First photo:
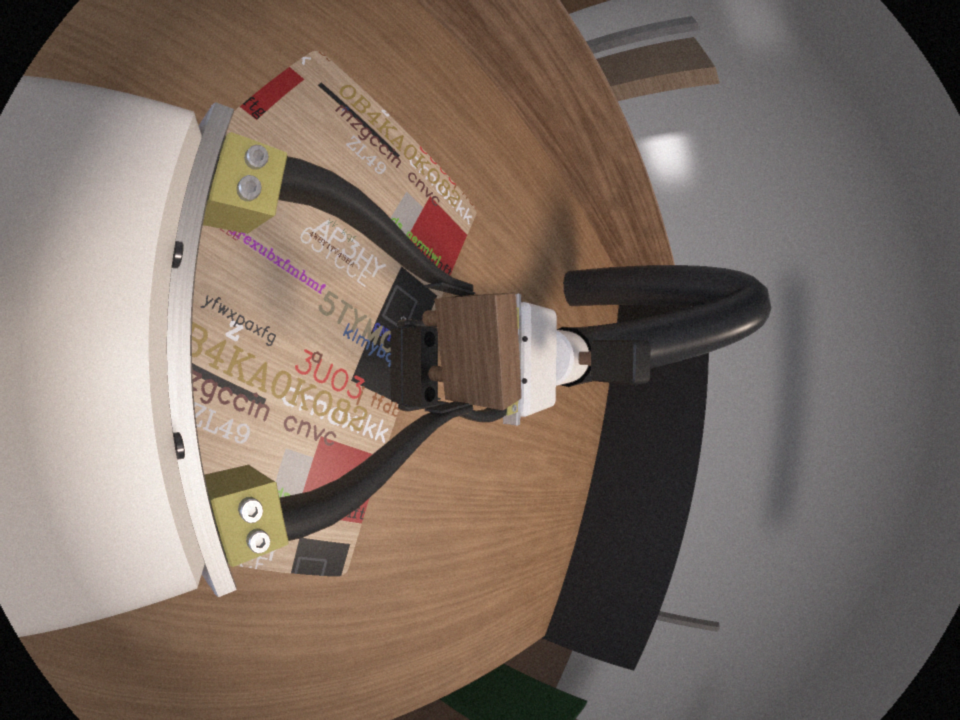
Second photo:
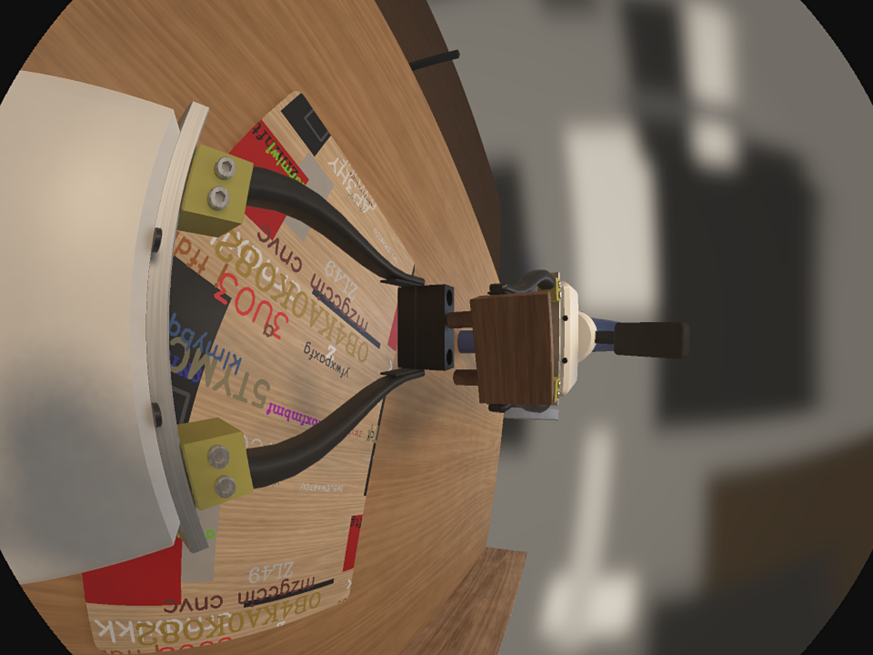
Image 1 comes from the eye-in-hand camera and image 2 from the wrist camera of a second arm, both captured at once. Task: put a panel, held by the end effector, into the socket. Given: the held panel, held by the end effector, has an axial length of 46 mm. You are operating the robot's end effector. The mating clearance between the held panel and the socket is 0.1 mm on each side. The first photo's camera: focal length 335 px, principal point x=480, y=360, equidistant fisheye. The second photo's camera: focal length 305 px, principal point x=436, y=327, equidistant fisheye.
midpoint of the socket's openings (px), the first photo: x=429, y=366
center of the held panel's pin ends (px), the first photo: x=430, y=346
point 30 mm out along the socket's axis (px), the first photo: x=476, y=369
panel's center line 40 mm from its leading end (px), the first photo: x=497, y=350
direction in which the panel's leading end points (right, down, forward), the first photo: [-0.80, -0.07, 0.59]
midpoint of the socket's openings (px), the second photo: x=449, y=327
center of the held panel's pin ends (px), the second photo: x=452, y=349
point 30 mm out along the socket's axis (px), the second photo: x=513, y=327
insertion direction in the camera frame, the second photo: [-0.91, 0.00, 0.41]
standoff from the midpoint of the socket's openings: 1.1 mm
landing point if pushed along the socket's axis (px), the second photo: x=450, y=349
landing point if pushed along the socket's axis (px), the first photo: x=428, y=346

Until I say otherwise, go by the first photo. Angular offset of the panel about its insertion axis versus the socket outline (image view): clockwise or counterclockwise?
counterclockwise

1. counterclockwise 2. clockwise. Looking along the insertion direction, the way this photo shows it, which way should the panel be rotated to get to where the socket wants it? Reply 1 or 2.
2

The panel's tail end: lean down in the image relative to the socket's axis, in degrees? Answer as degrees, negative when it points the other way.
2

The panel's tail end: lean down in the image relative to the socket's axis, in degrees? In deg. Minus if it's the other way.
2

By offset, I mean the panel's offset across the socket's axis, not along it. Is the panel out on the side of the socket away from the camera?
No

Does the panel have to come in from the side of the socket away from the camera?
No

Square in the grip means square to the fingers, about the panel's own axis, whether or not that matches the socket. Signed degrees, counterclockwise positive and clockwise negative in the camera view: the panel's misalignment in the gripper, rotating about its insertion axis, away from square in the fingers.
11°

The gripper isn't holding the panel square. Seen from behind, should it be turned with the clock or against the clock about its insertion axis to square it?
It should be turned with the clock.
